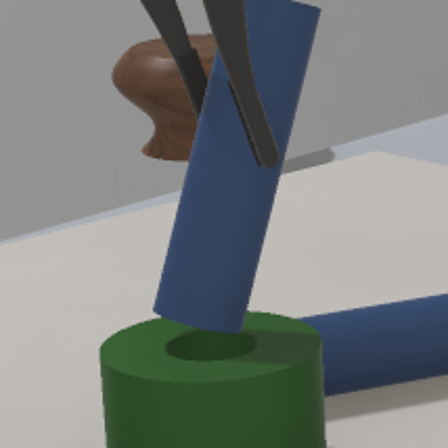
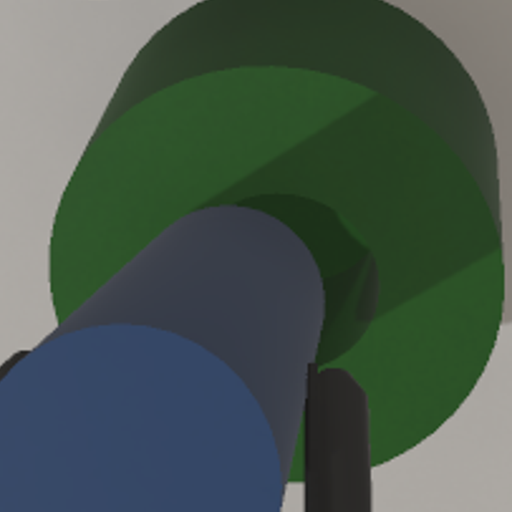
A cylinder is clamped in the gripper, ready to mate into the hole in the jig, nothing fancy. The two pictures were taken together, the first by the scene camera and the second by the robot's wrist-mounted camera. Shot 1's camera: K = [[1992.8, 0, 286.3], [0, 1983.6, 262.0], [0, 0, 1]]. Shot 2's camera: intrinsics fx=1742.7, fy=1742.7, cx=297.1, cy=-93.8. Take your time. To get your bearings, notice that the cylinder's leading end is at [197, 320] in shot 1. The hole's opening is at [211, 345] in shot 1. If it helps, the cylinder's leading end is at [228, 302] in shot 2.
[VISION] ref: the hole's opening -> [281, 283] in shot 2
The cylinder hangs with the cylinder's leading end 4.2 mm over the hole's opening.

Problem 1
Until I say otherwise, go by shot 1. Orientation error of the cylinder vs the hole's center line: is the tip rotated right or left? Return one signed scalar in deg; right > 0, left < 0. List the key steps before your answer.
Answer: Tip at [197, 320]
50 mm back along its center line: [255, 85]
If it were straight, that would be at [182, 82]
The difference has a component of 72.6 px right
At about 4.98 px/mm, that's 72.6 / 4.98 = 14.6 mm
Its tail end leans asin(14.6 / 50) = 17° that way, so its tip points left
Answer: -17
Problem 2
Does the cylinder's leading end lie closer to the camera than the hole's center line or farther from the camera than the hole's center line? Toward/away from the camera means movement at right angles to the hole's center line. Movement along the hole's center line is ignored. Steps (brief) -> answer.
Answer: Shot 1: tip at [197, 320], hole at [211, 345]
Shot 2: tip at [228, 302], hole at [281, 283]
Let g be the gap along the axis, d the offset away from shot 1's camera, and s the offset to the right in shot 1
s ≈ -2.7 mm
In shot 1 it looks 5.3 mm out along the axis: 0.95 g + 0.32 d = 5.3
In shot 2 it looks -4.7 mm across the axis (right is positive): -0.93 d + 0.37 s = -4.7
Solving: g = 4.2 mm, d = 4.0 mm
Answer: Farther
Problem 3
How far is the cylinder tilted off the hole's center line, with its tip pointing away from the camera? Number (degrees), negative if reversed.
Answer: -9
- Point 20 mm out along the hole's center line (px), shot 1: [206, 252]
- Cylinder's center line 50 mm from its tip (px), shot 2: [161, 417]
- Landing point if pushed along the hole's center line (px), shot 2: [233, 282]
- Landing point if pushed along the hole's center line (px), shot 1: [198, 340]
